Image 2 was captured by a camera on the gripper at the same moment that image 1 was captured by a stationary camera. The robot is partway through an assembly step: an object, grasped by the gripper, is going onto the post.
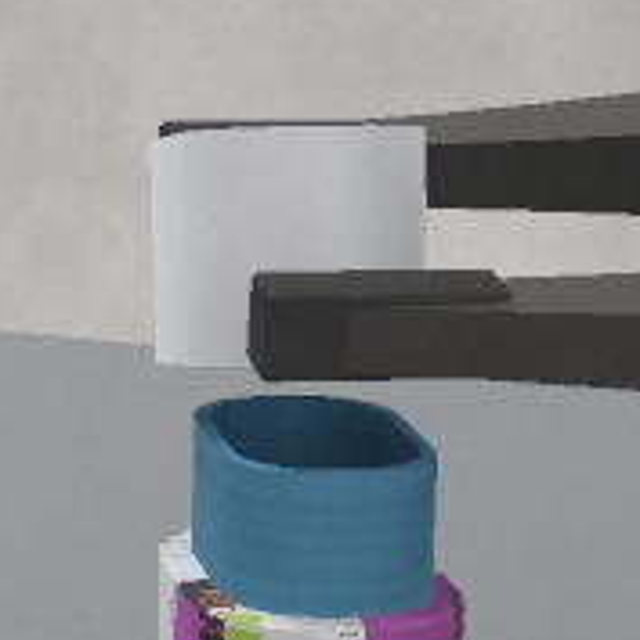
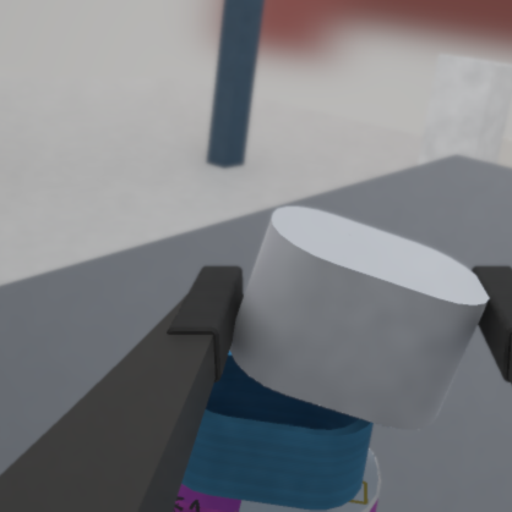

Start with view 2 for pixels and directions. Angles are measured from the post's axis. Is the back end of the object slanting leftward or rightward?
It slants rightward.
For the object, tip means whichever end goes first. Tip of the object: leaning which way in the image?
Left
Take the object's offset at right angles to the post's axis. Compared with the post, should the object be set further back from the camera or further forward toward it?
Further forward
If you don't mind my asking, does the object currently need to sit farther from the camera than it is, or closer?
closer
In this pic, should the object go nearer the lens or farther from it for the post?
Nearer
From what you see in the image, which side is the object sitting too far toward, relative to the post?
The right
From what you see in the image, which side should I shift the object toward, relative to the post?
The left
